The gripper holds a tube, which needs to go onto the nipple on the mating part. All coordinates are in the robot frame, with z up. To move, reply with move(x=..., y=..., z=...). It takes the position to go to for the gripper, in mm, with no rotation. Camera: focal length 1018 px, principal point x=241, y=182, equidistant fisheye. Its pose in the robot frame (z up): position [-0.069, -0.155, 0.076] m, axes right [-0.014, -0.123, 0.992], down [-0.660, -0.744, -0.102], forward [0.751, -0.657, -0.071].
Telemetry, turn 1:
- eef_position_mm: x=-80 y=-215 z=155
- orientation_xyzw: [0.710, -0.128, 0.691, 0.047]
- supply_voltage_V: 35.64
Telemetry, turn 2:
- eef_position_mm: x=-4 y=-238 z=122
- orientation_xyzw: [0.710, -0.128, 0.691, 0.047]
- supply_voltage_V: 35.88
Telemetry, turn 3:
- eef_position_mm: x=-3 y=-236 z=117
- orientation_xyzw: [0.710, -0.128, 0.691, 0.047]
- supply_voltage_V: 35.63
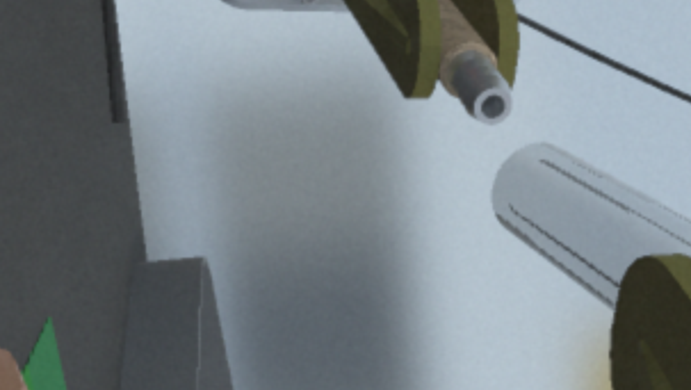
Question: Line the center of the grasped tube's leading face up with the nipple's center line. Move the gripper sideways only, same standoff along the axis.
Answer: move(x=-3, y=-235, z=118)
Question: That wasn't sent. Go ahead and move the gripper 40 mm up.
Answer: move(x=-3, y=-236, z=157)
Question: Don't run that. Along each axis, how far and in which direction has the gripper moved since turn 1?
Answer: x=77 y=-21 z=-38
